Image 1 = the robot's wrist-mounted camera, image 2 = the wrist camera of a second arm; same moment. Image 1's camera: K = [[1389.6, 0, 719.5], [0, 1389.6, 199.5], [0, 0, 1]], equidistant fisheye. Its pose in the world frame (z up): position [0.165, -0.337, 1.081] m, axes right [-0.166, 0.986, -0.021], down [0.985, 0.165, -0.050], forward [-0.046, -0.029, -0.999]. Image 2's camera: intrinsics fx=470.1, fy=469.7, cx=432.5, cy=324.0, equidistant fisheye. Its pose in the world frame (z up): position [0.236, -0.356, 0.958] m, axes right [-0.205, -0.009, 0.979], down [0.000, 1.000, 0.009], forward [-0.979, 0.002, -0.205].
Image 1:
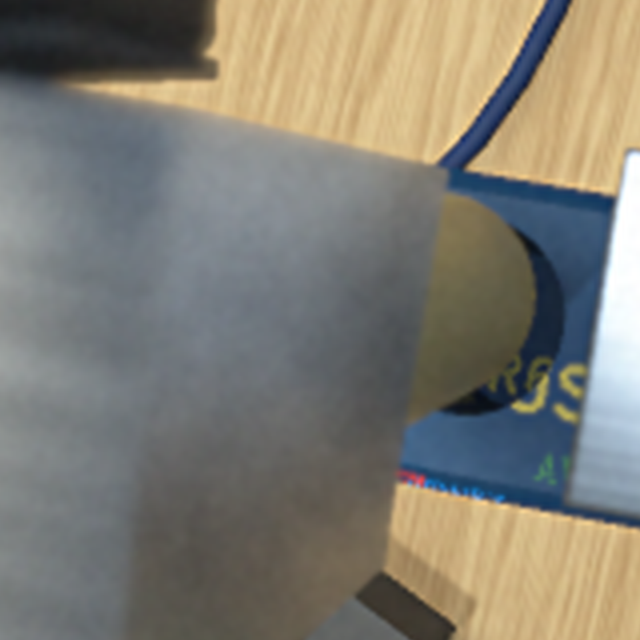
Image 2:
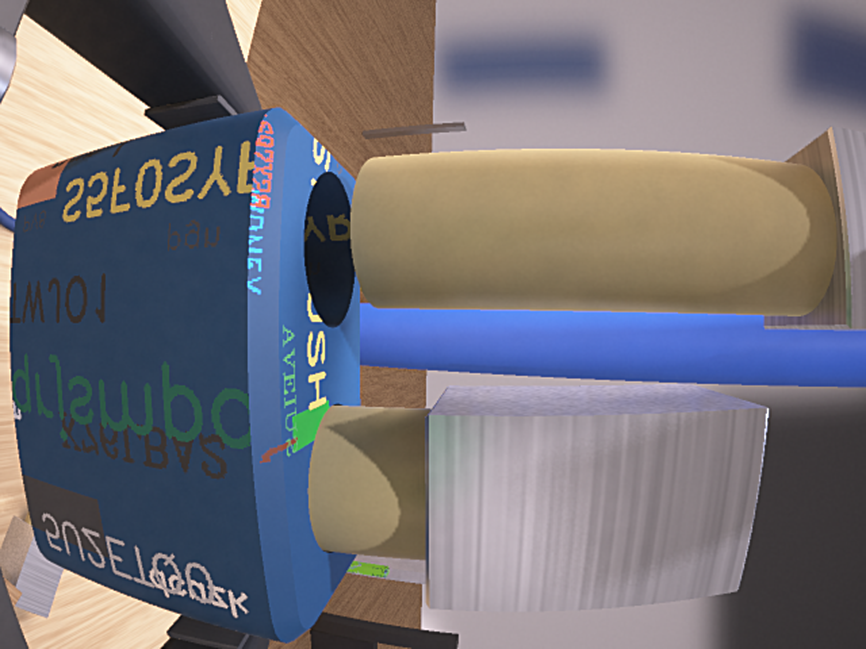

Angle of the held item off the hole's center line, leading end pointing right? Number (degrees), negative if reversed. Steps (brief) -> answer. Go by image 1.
Leading end at [435, 293]
50 mm back along its center line: [281, 322]
If it were straight, that would be at [282, 246]
The difference has a component of 0.4 px left
At about 13.23 px/mm, that's 0.4 / 13.23 = 0.0 mm
Its back end leans asin(0.0 / 50) = 0° that way
So: 0
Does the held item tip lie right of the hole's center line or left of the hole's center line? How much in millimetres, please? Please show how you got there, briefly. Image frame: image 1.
Leading end at [435, 293], hole at [465, 315]
Gap along the axis ≈ 6.4 mm
Pushed straight in, it lands at [447, 297]
Its miss has a component of 18.5 px left
Scale that way ≈ 8.87 px/mm
Offset = 18.5 / 8.87 = 2.1 mm
So: 2.1 mm left
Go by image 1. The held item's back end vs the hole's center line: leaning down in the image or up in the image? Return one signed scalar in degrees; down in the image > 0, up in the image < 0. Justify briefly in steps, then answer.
Leading end at [435, 293]
50 mm back along its center line: [281, 322]
If it were straight, that would be at [282, 246]
The difference has a component of 75.7 px down in the image
At about 14.17 px/mm, that's 75.7 / 14.17 = 5.3 mm
Its back end leans asin(5.3 / 50) = 6° that way, so its leading end points up in the image
So: 6
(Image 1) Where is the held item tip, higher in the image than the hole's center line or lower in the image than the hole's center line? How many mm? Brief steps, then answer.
Leading end at [435, 293], hole at [465, 315]
Gap along the axis ≈ 6.4 mm
Pushed straight in, it lands at [447, 297]
Its miss has a component of 17.2 px up in the image
Scale that way ≈ 9.09 px/mm
Offset = 17.2 / 9.09 = 1.9 mm
So: 1.9 mm higher
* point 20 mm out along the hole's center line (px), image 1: [424, 304]
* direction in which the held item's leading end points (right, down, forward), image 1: [0.02, 0.03, 1.00]
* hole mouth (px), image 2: [333, 249]
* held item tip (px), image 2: [380, 233]
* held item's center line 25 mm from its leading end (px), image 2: [560, 229]
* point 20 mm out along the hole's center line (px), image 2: [476, 245]
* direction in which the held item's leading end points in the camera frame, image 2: [-0.97, -0.02, 0.23]
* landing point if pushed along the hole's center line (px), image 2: [337, 235]
